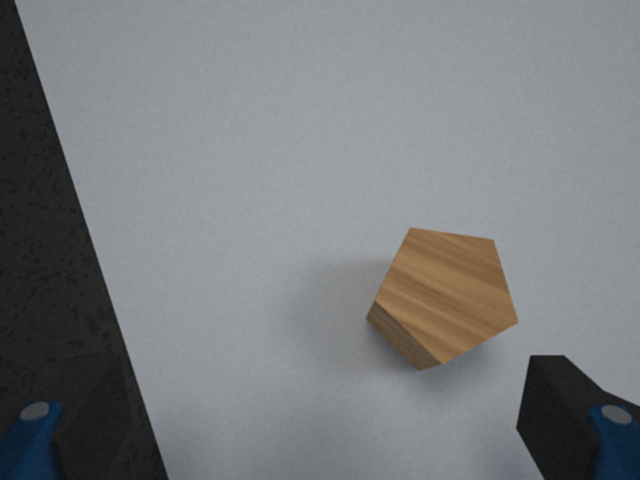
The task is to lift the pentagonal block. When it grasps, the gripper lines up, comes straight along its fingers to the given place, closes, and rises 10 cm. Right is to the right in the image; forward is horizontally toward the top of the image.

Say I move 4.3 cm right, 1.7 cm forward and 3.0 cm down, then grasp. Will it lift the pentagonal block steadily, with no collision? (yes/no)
yes
